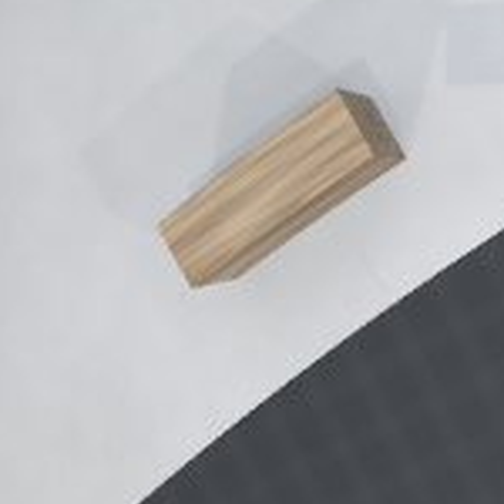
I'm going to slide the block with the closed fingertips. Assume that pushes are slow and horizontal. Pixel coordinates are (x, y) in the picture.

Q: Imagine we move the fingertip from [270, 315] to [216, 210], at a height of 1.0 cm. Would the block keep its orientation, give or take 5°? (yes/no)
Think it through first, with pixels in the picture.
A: In the picture, it goes mostly up.
The center of mass is at [280, 189]. Projected to the push's height, it's at [288, 189].
The push's line passes left of the center of mass.
Pushing up, left of the center of mass, turns it clockwise.
Answer: no
